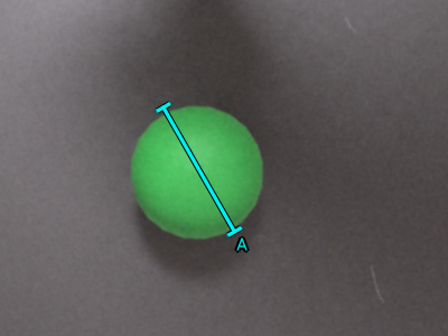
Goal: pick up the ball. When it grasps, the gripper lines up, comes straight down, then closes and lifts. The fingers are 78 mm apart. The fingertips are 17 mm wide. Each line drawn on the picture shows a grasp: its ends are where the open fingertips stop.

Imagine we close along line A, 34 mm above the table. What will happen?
It's held firmly, and lifts cleanly.
